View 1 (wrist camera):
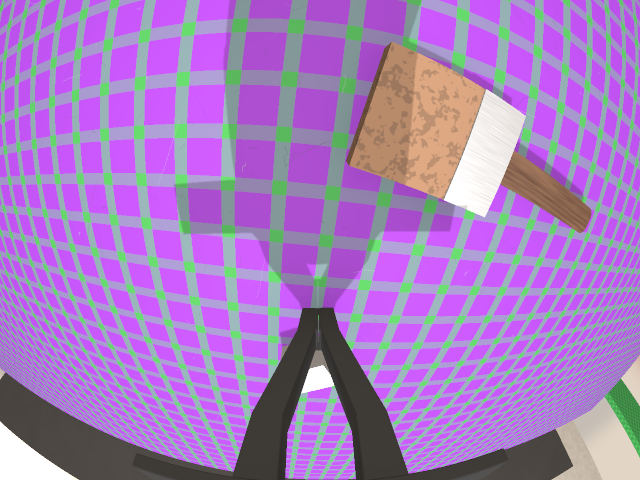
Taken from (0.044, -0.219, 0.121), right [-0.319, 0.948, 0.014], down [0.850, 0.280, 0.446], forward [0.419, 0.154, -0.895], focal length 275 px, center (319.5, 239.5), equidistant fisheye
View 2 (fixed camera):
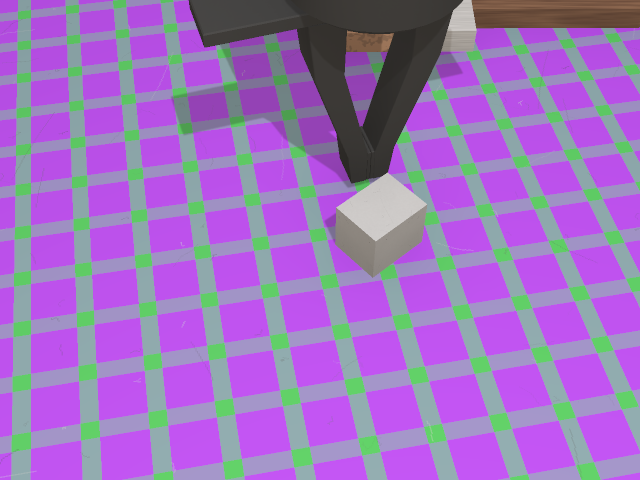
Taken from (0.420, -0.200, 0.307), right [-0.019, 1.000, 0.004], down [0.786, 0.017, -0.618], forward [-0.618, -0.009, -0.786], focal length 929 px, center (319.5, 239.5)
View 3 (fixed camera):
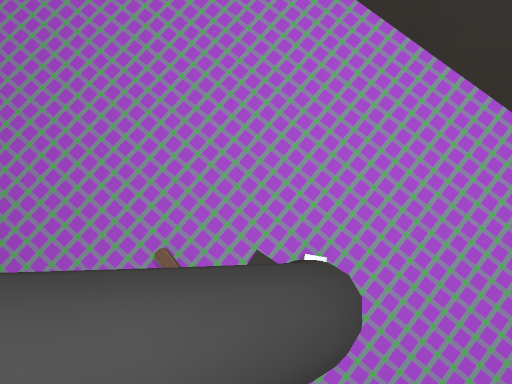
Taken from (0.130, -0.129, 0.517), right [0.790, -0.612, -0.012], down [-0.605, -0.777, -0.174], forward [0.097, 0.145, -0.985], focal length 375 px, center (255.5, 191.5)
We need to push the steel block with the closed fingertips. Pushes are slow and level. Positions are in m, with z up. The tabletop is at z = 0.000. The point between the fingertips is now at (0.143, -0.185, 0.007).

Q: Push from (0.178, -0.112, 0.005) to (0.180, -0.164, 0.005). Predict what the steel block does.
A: It slides along with almost no turn.

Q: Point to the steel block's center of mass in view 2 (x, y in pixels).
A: (380, 225)
